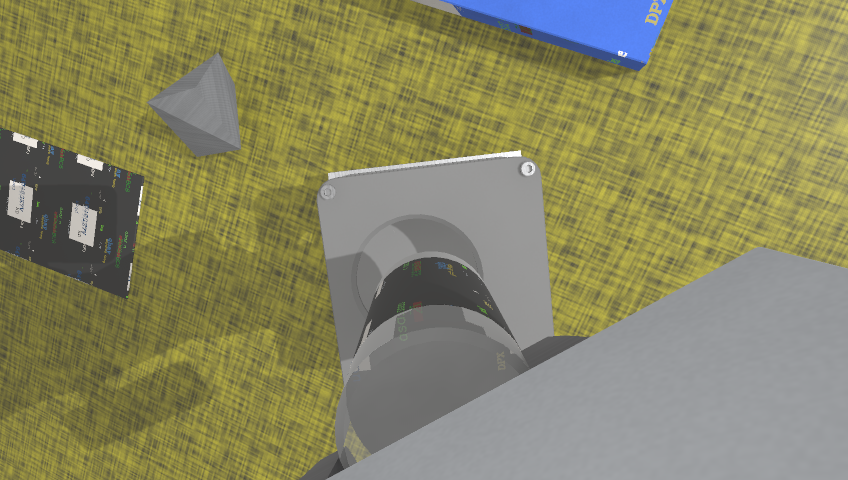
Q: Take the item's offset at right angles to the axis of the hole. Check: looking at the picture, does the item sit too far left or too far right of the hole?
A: Too far right
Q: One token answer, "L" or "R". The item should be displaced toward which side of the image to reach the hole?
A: L
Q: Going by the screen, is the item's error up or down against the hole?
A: The error is down on the screen.
